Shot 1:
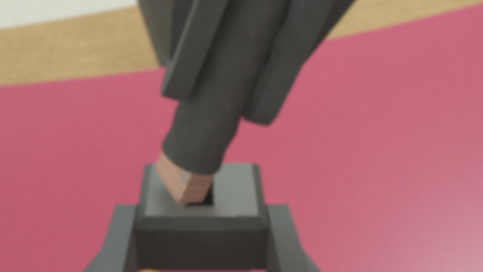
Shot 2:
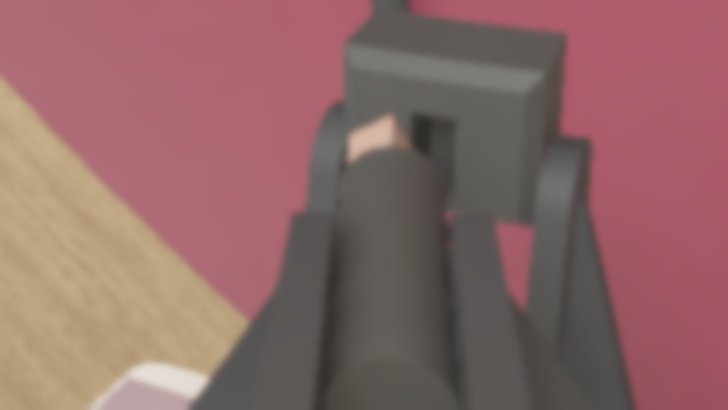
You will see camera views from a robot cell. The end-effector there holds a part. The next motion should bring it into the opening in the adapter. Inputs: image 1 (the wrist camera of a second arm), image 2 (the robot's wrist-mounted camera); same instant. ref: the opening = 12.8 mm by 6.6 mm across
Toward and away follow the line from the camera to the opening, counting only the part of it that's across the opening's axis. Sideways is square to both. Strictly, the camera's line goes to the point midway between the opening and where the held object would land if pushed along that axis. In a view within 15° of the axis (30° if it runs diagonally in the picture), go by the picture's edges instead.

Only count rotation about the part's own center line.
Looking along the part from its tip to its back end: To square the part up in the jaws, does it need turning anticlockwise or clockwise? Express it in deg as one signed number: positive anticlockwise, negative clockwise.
+30
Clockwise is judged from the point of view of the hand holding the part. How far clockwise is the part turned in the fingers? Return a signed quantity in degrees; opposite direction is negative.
-30
